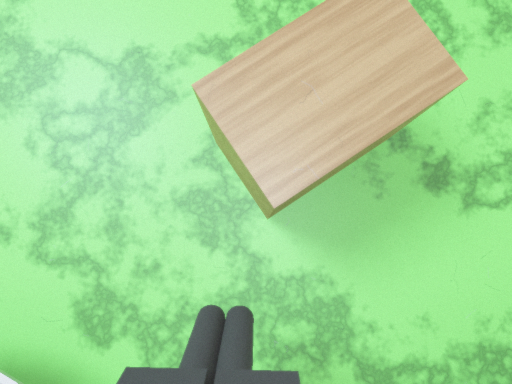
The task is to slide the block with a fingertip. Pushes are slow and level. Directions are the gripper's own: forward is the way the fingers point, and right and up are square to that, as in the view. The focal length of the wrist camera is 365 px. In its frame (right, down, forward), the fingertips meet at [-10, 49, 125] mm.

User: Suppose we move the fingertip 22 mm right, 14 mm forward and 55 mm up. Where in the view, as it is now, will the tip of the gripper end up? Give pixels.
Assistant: [291, 174]

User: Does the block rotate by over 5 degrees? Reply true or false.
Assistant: false

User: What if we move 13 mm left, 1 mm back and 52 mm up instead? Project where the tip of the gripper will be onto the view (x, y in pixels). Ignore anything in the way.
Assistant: [187, 185]

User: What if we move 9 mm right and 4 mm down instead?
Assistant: [251, 346]

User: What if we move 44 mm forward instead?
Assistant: [234, 286]

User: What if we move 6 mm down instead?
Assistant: [225, 351]

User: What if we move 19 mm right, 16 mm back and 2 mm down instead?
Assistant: [282, 372]

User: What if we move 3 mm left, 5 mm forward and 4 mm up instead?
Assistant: [218, 318]
